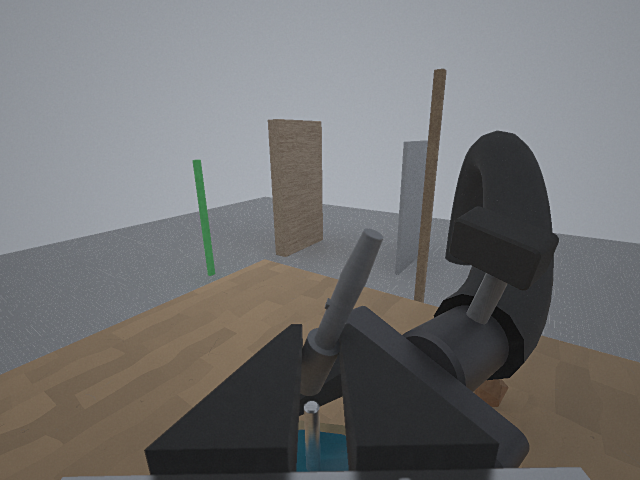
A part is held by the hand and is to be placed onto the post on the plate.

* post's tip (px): (311, 405)
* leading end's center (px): (306, 381)
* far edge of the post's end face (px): (311, 401)
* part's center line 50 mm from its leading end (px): (347, 291)
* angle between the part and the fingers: 81°
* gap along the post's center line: 13.4 mm
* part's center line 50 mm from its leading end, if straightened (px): (302, 274)
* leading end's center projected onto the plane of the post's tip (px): (307, 405)
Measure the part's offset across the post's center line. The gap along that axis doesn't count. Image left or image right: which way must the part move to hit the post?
Image right
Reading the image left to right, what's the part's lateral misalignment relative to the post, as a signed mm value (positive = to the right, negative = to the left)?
-2.0 mm
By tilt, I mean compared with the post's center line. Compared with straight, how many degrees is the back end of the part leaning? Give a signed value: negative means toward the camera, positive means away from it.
-10°
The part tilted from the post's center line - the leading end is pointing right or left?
left
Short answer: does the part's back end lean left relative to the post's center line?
no
